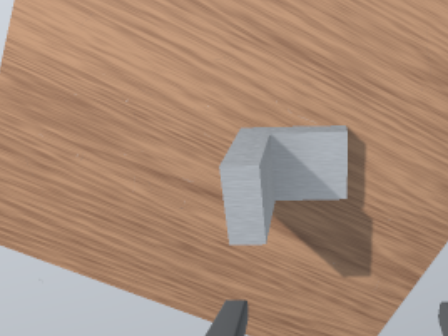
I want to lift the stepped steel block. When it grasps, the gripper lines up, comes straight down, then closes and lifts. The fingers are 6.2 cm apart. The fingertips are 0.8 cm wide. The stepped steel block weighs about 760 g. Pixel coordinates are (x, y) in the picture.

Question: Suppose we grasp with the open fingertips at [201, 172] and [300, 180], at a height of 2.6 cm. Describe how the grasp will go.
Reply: It's held firmly, and lifts cleanly.
